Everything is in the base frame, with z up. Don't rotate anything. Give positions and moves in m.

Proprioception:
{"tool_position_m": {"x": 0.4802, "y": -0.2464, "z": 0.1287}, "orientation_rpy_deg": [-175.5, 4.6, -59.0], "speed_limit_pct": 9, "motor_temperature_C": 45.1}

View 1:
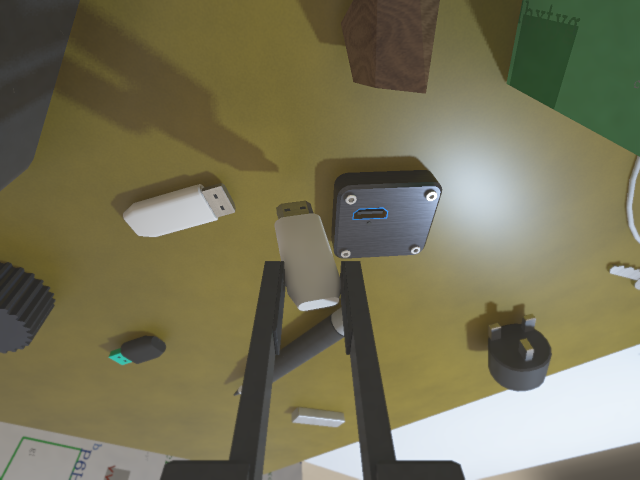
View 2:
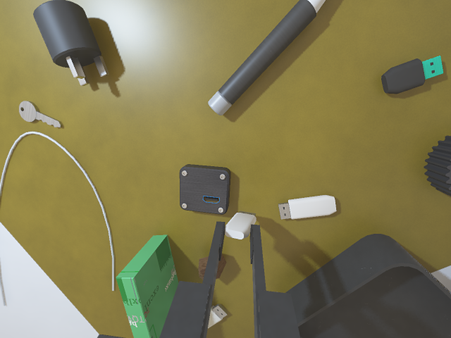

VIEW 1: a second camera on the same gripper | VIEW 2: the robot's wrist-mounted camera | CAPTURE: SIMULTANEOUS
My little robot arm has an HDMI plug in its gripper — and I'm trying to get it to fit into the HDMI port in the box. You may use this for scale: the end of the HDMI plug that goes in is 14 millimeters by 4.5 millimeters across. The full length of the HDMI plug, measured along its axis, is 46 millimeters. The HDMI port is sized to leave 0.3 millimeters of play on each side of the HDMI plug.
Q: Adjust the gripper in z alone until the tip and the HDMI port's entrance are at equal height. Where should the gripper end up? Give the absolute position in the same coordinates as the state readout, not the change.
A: {"x": 0.4802, "y": -0.2464, "z": 0.1253}

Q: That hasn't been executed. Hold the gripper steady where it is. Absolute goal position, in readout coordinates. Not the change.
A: {"x": 0.4802, "y": -0.2464, "z": 0.1287}
